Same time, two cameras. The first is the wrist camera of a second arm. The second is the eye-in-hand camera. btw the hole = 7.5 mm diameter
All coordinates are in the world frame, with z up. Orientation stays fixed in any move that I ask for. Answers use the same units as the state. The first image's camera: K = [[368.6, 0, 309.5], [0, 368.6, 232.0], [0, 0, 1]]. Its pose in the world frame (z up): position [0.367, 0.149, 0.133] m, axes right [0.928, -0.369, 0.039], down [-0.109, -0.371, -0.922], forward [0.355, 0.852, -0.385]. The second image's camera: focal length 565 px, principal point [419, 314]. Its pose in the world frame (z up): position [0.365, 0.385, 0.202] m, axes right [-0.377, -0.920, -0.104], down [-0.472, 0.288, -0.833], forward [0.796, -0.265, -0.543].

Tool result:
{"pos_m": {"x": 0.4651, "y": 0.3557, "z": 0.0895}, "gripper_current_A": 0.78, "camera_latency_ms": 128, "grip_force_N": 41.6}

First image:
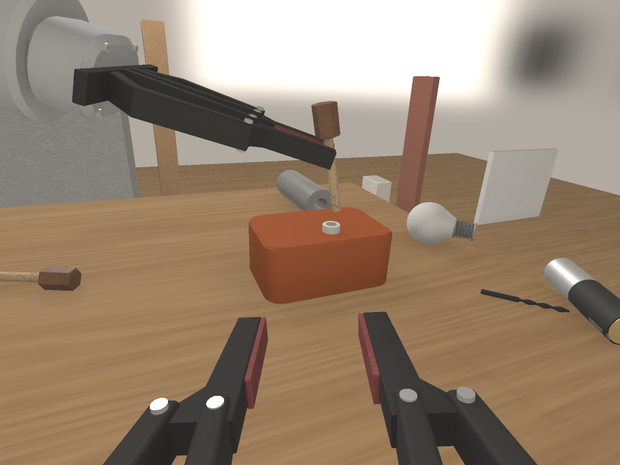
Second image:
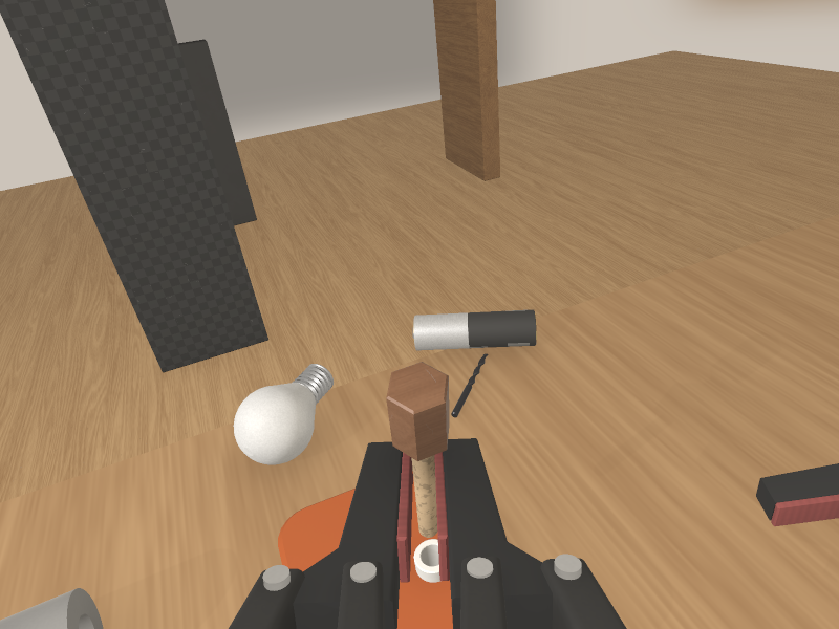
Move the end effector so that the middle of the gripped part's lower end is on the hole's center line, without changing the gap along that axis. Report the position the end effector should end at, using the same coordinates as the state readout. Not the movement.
{"x": 0.4623, "y": 0.3565, "z": 0.0895}
